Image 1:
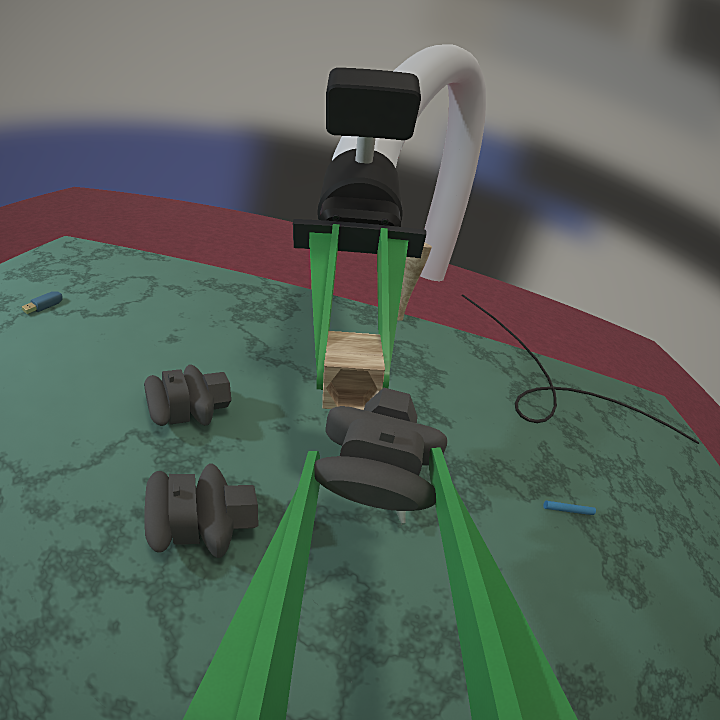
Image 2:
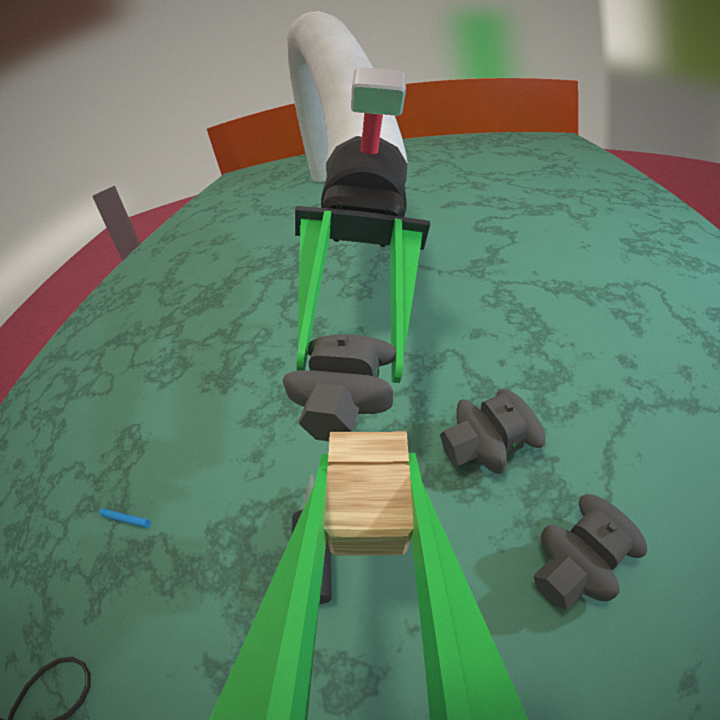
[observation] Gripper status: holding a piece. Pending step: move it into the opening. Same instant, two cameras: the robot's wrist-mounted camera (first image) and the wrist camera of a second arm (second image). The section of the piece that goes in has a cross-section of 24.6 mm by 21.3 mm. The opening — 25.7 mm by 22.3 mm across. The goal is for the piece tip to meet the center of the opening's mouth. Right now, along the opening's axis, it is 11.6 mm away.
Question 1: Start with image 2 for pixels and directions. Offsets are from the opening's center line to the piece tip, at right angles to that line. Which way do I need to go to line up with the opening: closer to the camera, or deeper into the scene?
Closer to the camera.
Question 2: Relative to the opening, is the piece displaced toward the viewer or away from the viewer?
Away from the viewer
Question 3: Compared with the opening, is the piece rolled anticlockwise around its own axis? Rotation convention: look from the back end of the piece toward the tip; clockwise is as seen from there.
no
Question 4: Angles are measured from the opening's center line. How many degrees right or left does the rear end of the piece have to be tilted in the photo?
12° left.
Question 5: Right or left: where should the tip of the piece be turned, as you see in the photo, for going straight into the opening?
right
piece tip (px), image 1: (392, 408)
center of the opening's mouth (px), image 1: (352, 389)
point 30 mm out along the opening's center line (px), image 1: (352, 428)
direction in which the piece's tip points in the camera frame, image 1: [0.19, -0.47, 0.86]
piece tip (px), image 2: (324, 427)
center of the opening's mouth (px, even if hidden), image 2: (368, 449)
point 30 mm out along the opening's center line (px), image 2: (368, 392)
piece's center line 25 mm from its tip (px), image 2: (339, 385)
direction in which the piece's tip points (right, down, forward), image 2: [-0.21, 0.68, -0.70]
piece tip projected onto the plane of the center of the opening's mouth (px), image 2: (322, 450)
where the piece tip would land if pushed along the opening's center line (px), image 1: (390, 394)
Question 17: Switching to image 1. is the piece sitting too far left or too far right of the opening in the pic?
too far right
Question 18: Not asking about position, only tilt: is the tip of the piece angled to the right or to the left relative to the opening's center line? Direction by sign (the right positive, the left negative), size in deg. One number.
12
